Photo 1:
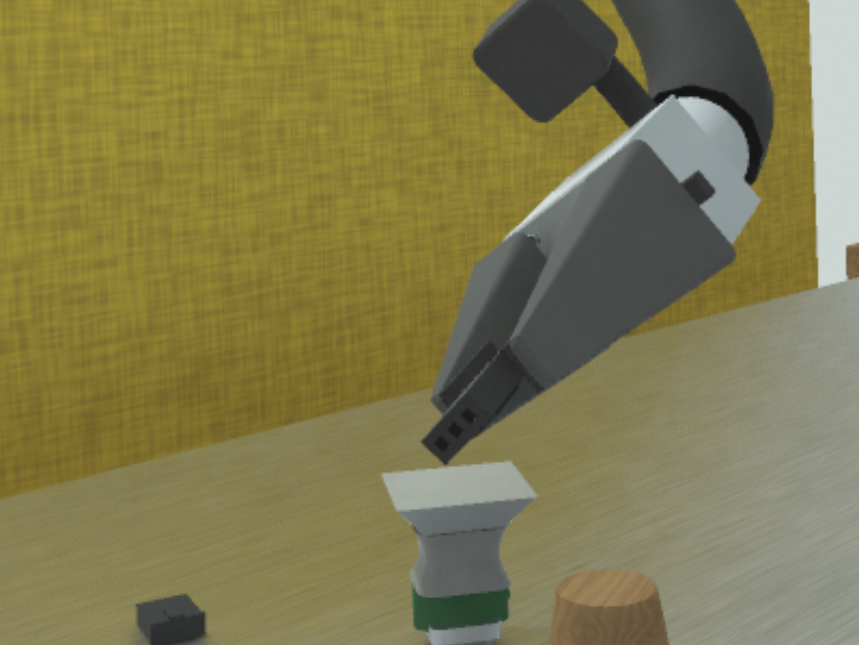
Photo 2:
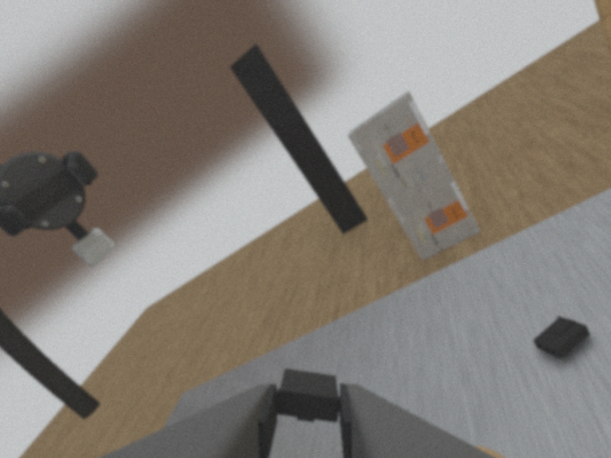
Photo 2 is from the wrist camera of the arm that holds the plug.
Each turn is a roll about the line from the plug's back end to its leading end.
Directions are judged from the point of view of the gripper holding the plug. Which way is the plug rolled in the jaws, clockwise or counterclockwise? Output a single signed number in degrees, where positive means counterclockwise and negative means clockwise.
-9
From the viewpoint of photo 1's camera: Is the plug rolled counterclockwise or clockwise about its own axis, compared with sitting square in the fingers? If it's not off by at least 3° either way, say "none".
counterclockwise
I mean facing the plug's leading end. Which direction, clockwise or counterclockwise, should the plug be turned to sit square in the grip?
clockwise
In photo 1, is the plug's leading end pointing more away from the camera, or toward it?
toward
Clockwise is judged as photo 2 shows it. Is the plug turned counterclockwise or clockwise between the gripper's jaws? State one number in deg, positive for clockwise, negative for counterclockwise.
+9
